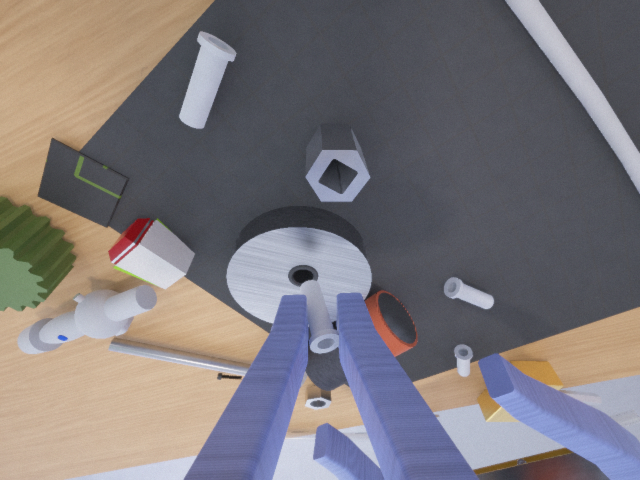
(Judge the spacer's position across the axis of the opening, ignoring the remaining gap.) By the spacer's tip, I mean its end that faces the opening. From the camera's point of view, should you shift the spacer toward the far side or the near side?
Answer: The far side

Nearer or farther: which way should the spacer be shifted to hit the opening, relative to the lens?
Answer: Farther

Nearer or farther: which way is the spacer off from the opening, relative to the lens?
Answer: Nearer

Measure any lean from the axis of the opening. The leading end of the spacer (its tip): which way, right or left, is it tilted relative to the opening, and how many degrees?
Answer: Left, 12°

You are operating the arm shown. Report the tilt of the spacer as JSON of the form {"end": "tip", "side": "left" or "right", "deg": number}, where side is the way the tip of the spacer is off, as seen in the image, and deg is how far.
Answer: {"end": "tip", "side": "left", "deg": 12}

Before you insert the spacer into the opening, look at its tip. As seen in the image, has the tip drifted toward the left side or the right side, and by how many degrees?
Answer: The left side, 12 degrees

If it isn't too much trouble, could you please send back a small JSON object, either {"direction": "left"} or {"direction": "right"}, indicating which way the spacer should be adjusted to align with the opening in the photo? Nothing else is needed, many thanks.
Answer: {"direction": "left"}

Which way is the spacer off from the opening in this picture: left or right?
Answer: right
